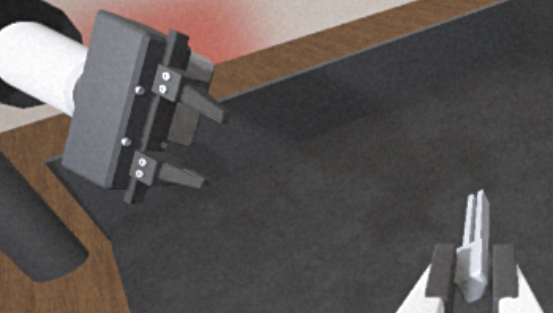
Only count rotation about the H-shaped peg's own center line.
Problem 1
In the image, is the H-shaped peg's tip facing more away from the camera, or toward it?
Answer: Away
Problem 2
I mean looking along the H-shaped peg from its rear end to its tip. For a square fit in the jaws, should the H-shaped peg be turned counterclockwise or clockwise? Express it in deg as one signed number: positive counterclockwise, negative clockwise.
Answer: -25
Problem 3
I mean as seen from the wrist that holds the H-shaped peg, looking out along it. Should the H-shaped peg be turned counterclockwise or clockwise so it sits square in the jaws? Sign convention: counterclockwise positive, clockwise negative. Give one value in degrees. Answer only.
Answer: -25
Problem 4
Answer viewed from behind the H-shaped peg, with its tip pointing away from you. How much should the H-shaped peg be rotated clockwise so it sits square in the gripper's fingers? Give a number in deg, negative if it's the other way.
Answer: 25
